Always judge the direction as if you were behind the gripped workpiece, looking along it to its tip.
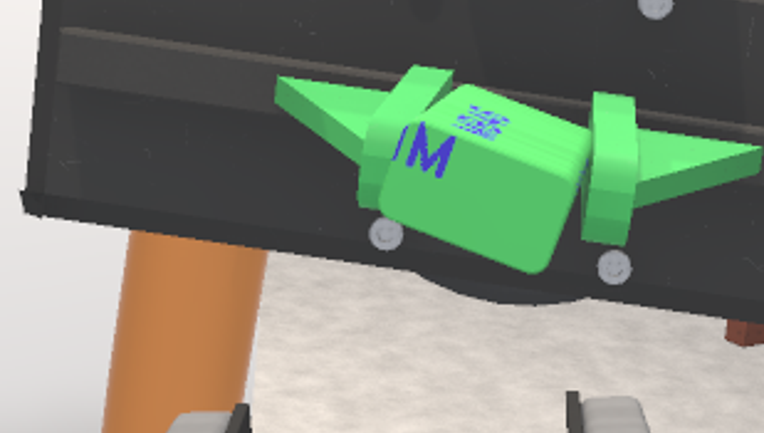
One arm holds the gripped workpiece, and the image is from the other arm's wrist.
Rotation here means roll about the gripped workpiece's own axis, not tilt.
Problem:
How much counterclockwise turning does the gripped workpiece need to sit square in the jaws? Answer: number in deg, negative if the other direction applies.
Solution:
-12.2
